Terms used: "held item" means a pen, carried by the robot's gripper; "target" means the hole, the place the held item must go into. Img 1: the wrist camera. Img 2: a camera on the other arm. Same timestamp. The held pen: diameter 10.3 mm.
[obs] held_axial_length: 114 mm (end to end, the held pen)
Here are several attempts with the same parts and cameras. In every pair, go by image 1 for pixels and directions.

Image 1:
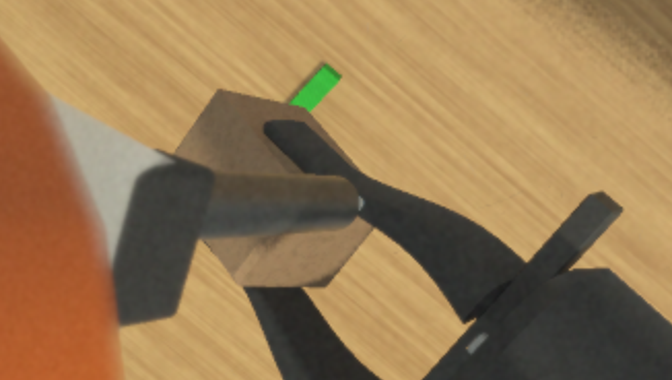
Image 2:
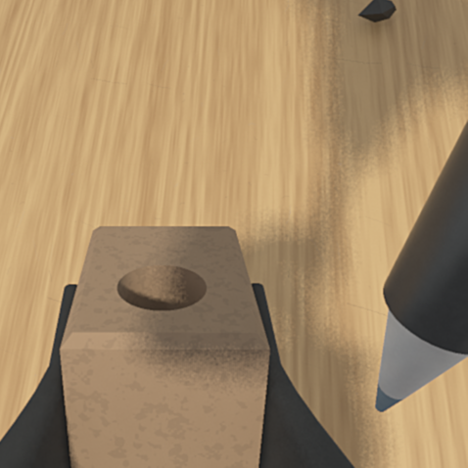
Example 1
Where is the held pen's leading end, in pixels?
[362, 203]
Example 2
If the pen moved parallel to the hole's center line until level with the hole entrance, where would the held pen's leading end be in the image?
[362, 203]
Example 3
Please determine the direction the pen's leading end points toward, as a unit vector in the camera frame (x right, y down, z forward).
[0.48, 0.00, 0.88]

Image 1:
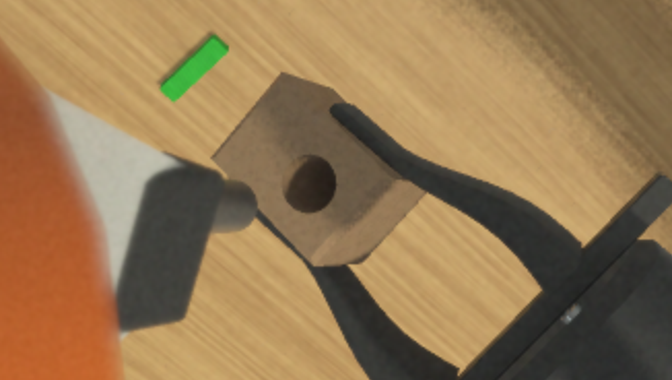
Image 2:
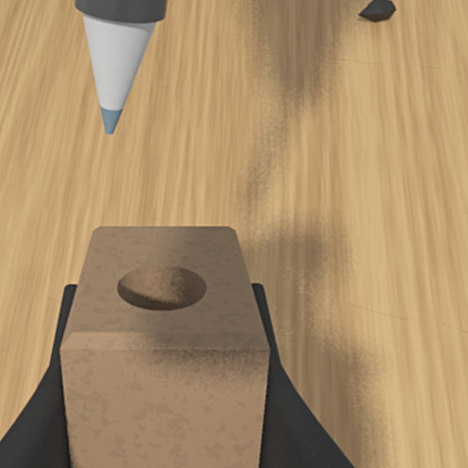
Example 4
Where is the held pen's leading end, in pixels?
[248, 206]
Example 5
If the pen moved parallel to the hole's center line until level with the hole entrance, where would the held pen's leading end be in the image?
[293, 209]
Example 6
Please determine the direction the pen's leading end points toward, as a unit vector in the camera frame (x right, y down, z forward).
[0.26, 0.01, 0.97]

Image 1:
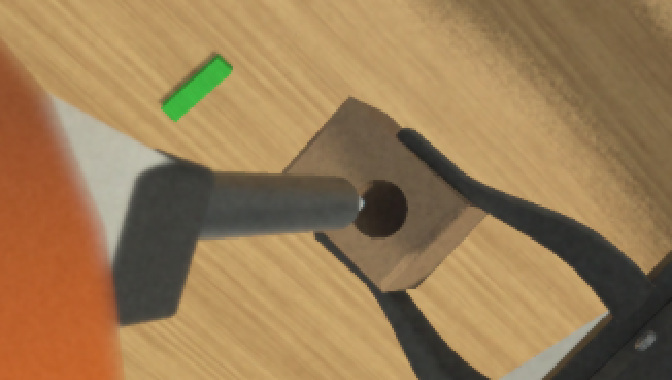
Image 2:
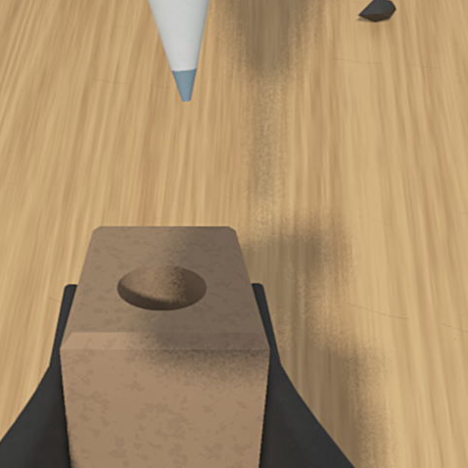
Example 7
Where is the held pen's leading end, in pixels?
[362, 203]
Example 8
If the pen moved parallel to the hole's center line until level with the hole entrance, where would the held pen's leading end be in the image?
[397, 208]
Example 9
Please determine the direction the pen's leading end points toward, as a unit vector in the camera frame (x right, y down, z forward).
[0.48, 0.00, 0.88]

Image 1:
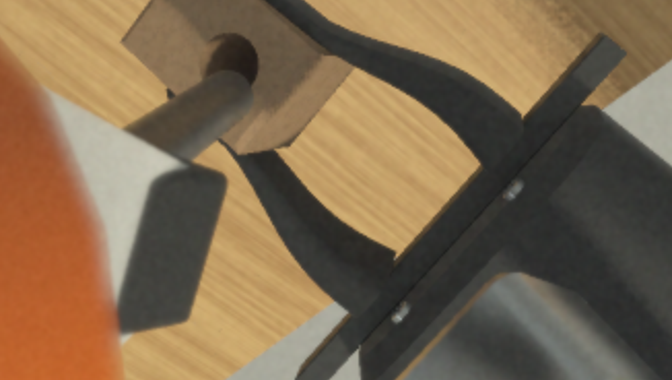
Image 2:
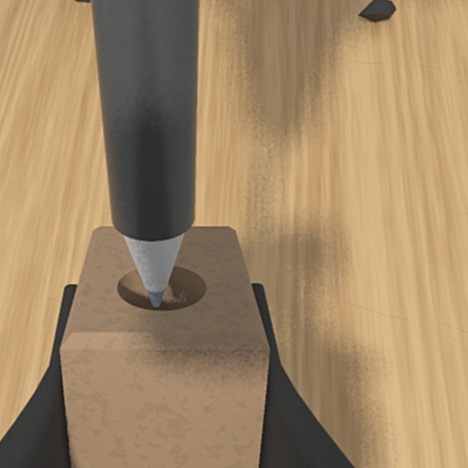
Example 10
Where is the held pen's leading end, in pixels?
[244, 84]
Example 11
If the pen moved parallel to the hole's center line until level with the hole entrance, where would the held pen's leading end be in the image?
[244, 84]
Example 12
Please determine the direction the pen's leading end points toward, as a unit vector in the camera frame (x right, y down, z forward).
[0.25, -0.25, 0.93]

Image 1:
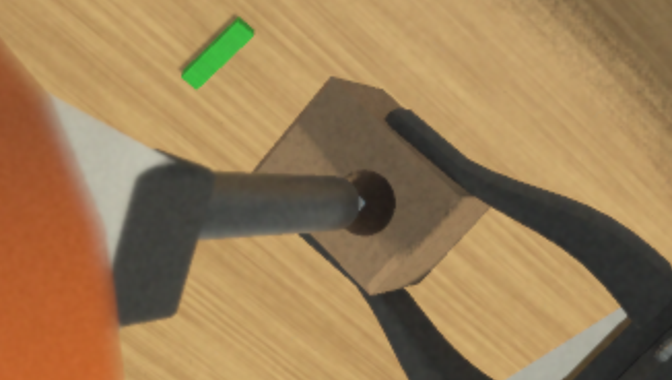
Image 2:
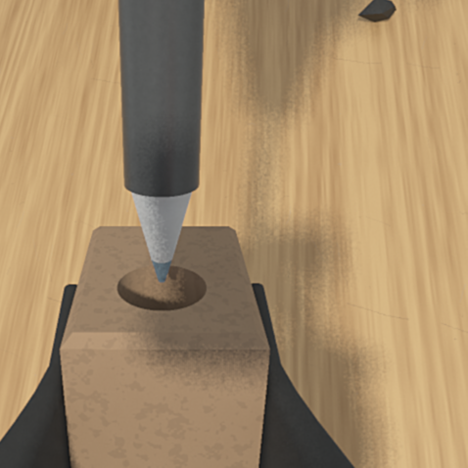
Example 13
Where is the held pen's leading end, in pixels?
[362, 203]
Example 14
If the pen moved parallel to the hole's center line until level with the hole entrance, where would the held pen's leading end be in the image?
[363, 202]
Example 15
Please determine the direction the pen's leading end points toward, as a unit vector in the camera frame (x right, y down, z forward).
[0.48, 0.00, 0.88]
